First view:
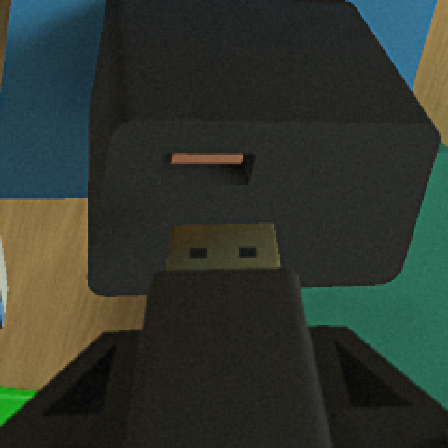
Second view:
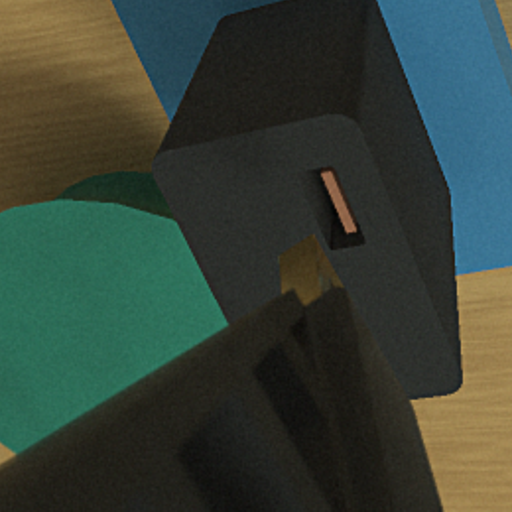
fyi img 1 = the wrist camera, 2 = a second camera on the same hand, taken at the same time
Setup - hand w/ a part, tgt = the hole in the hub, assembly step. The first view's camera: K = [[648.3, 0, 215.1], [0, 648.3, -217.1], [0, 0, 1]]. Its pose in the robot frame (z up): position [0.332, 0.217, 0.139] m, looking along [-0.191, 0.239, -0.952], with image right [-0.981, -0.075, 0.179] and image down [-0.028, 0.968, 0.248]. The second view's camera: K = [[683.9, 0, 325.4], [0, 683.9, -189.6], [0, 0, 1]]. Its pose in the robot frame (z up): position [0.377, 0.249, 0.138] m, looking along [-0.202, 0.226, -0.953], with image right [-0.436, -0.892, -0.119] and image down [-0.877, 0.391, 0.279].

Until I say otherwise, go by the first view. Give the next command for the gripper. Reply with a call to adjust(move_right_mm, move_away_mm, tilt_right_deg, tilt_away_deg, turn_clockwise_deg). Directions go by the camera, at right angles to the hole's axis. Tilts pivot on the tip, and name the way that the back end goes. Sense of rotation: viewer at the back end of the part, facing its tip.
adjust(-0.1, 0.1, 6, 22, 9)
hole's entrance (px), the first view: (207, 169)
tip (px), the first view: (222, 243)
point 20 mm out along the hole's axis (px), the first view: (239, 328)
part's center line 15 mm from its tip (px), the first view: (224, 339)
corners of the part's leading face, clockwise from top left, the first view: (171, 224), (273, 221), (275, 263), (171, 265)
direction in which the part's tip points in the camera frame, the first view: [0.00, 0.11, 0.99]
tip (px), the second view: (322, 290)
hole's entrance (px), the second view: (331, 209)
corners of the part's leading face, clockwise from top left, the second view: (277, 254), (312, 231), (366, 325), (331, 348)
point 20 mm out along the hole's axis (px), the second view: (308, 380)
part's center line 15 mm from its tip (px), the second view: (340, 400)
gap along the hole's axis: 10.7 mm
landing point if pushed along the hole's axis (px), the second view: (332, 209)
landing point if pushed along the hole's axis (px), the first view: (207, 168)
